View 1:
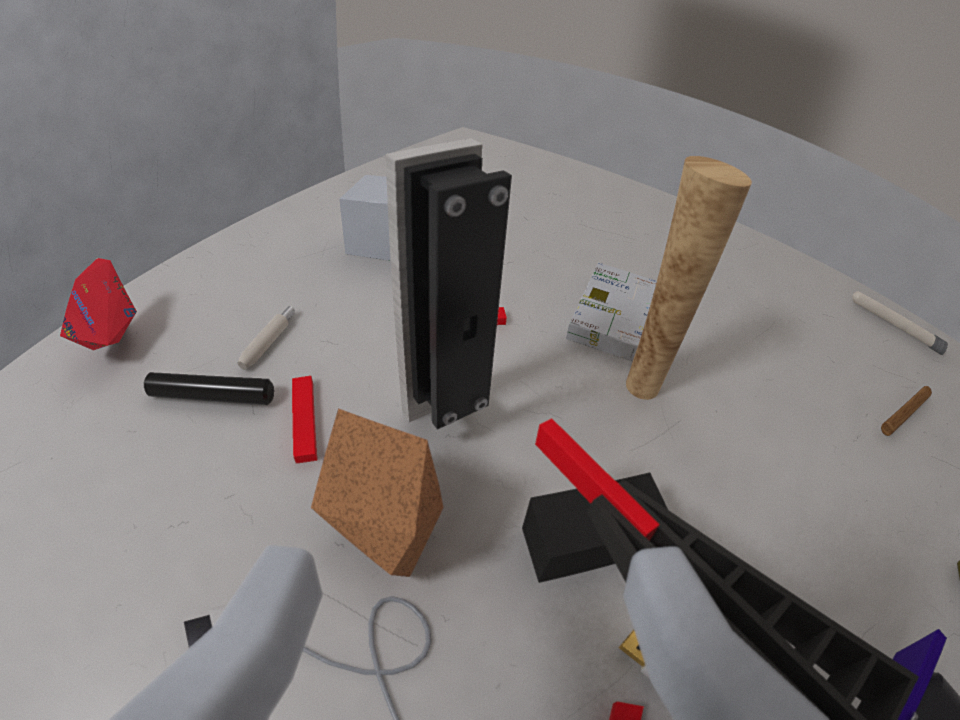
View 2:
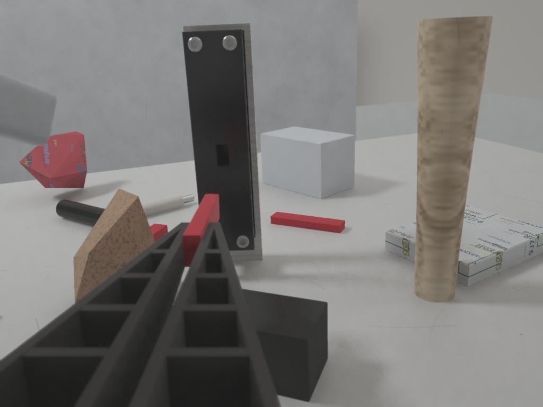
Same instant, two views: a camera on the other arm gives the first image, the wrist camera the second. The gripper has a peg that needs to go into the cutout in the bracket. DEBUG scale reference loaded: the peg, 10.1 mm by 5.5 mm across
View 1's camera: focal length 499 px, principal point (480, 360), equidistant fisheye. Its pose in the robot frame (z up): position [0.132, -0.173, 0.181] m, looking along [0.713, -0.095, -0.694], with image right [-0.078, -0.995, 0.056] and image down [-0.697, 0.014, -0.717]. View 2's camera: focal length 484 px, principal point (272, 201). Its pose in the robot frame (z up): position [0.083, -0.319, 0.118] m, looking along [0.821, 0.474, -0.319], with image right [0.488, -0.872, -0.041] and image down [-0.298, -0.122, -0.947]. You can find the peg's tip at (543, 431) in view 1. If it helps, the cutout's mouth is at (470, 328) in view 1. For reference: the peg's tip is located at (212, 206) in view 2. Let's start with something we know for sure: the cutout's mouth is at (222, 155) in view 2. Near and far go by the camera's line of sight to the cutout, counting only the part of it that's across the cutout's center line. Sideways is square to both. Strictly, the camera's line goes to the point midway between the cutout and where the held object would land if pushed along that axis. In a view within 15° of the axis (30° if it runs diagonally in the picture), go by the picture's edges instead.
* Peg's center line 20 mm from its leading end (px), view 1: (584, 473)
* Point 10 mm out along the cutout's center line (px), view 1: (485, 344)
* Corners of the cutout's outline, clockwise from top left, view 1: (463, 319), (477, 314), (476, 336), (462, 341)
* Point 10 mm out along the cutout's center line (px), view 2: (220, 160)
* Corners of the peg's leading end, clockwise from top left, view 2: (204, 194), (218, 194), (219, 218), (205, 218)
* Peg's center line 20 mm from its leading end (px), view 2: (205, 222)
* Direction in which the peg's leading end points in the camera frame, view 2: [0.00, -0.27, 0.96]
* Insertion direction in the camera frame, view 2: [0.00, -0.32, 0.95]
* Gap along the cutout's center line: 45.0 mm
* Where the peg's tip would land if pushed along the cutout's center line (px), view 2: (223, 175)
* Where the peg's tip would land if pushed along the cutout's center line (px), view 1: (467, 349)
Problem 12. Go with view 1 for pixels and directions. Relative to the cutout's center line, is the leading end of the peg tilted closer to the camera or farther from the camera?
Farther
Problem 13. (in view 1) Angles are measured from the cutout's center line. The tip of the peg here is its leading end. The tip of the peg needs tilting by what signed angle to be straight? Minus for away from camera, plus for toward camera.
+3°
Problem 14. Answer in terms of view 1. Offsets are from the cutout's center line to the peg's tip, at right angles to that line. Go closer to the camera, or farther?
Closer.
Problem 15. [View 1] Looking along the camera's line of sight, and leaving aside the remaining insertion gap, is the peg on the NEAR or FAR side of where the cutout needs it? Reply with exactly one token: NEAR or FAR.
FAR
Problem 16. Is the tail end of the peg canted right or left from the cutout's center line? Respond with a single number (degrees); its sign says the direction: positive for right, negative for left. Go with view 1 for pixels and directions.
2
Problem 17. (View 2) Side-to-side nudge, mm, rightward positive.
-3.7 mm
